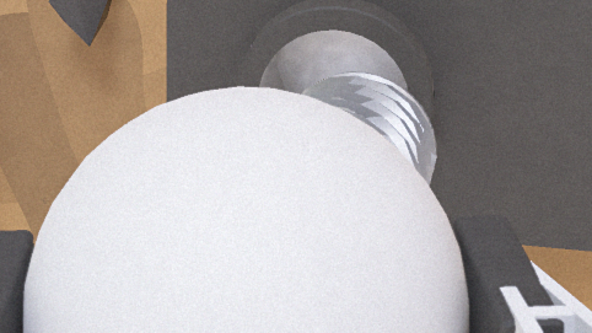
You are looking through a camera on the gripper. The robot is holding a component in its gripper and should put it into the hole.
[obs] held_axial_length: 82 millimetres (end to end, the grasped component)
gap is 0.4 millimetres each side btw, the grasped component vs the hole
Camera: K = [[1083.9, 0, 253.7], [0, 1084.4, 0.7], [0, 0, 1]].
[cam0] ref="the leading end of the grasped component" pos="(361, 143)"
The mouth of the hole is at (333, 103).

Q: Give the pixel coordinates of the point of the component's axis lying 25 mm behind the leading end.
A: (320, 201)
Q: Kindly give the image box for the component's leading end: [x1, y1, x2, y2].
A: [293, 74, 432, 210]
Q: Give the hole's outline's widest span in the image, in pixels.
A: 152 px
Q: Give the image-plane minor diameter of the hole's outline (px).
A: 142 px
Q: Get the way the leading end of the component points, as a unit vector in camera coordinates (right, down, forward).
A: [0.33, -0.21, 0.92]
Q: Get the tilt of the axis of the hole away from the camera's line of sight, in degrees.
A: 20°
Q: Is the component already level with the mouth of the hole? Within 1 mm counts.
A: No
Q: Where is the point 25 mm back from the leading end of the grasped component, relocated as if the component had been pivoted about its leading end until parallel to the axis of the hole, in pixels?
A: (351, 207)
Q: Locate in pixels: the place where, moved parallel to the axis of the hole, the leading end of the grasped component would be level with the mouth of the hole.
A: (366, 114)
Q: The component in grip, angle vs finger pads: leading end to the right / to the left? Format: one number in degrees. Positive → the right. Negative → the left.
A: 20
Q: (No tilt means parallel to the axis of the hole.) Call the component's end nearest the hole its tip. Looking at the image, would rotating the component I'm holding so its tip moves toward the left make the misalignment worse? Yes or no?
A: No
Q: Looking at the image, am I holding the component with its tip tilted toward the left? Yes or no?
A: No
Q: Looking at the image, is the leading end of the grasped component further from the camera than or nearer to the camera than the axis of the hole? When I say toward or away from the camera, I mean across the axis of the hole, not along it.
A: Further
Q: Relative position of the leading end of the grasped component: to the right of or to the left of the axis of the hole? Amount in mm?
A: Right, 6.1 mm
